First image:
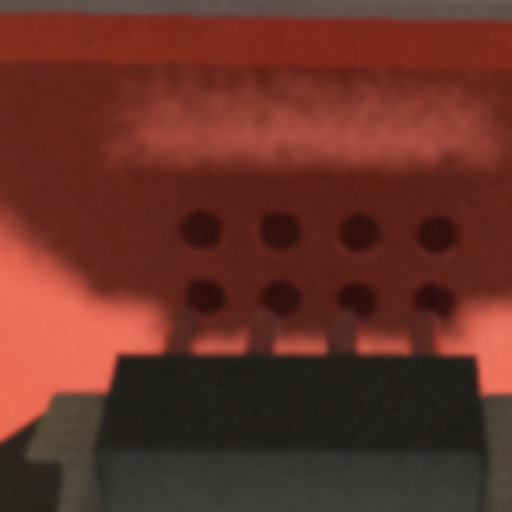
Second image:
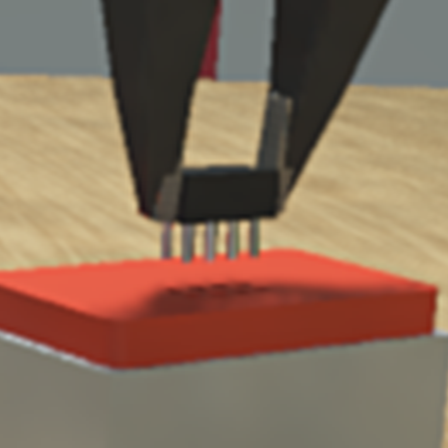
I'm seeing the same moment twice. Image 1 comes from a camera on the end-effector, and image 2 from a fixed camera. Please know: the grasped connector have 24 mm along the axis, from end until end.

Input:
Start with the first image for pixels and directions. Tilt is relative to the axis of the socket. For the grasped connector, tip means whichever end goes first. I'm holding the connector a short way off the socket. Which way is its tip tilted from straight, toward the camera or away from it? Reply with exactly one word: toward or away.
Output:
toward
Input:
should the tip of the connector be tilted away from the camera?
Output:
yes
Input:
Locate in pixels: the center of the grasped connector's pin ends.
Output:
(304, 353)
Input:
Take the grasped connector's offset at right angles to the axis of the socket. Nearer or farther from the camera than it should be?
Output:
farther
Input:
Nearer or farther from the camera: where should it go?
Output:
nearer
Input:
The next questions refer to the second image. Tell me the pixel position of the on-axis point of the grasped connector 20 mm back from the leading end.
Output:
(213, 184)
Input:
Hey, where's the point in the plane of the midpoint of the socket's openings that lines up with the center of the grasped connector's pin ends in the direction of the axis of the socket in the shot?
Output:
(208, 285)
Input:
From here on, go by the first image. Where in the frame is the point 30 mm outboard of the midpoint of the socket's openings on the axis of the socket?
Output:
(307, 449)
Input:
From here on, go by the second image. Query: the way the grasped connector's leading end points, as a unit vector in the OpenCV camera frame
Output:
[-0.03, 0.98, 0.20]
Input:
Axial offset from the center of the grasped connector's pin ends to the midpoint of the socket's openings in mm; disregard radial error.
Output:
7.3 mm
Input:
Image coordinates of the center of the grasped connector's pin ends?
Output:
(210, 258)
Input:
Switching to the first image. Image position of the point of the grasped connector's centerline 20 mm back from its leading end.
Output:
(295, 489)
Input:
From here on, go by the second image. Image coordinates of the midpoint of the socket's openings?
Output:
(218, 289)
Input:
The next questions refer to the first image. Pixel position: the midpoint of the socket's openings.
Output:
(318, 269)
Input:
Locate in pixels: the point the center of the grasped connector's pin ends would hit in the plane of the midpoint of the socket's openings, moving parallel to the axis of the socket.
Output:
(307, 315)
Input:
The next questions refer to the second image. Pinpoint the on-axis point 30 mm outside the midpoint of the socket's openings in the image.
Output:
(227, 178)
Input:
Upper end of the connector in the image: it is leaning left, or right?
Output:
left
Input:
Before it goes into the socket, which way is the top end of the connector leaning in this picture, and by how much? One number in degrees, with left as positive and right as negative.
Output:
2°
